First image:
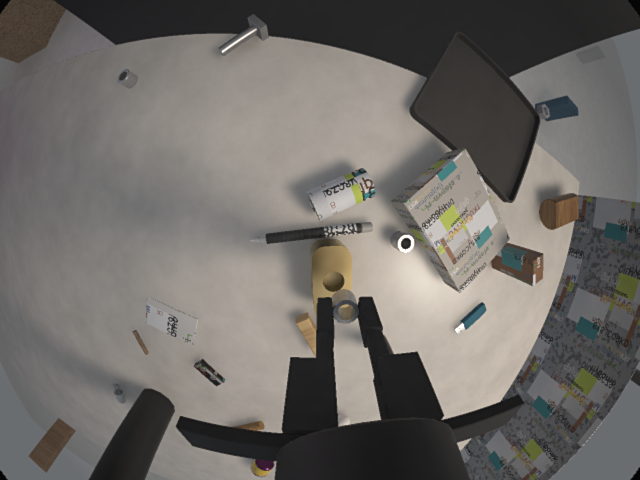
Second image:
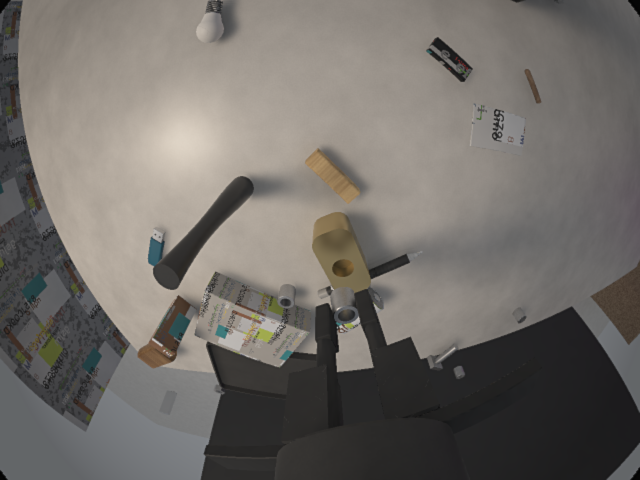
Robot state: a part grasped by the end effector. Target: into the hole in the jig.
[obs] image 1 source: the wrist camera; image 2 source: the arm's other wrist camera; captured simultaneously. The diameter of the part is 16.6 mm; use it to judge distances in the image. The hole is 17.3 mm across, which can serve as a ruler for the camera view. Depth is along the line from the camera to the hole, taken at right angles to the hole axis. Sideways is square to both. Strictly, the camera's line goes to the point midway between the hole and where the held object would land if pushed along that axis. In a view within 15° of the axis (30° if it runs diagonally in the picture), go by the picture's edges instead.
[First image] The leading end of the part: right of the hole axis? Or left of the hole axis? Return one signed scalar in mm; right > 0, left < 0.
1.4
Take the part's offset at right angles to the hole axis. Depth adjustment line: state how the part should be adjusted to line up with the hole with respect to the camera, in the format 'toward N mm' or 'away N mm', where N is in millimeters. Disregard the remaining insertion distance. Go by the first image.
toward 2.2 mm
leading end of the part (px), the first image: (343, 300)
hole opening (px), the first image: (333, 281)
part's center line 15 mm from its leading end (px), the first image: (345, 310)
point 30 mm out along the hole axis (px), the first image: (339, 297)
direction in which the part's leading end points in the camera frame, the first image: [0.00, -0.19, 0.98]
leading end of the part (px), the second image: (342, 296)
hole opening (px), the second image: (343, 268)
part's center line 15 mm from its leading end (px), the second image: (345, 312)
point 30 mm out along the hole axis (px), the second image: (346, 294)
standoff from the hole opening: 32.4 mm
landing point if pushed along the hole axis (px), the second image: (339, 267)
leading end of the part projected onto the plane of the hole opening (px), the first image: (336, 283)
